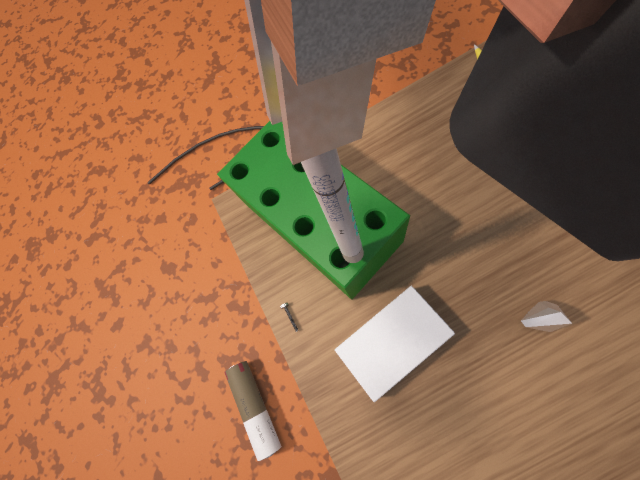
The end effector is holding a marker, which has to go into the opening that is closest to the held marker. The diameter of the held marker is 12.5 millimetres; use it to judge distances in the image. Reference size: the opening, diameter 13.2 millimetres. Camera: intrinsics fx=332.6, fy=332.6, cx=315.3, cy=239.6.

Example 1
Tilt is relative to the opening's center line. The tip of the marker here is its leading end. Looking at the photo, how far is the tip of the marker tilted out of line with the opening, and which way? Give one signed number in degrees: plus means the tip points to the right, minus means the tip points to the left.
2.3°

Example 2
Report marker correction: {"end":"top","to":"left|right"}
{"end":"top","to":"right"}

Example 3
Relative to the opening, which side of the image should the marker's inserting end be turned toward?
Left

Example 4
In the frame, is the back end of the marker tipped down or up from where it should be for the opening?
up

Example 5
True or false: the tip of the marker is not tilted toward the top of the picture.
True

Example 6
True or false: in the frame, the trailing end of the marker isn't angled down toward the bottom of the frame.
True

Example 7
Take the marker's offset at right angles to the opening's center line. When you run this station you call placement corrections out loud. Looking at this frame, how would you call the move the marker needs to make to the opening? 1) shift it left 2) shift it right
1

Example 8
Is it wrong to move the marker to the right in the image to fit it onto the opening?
Yes
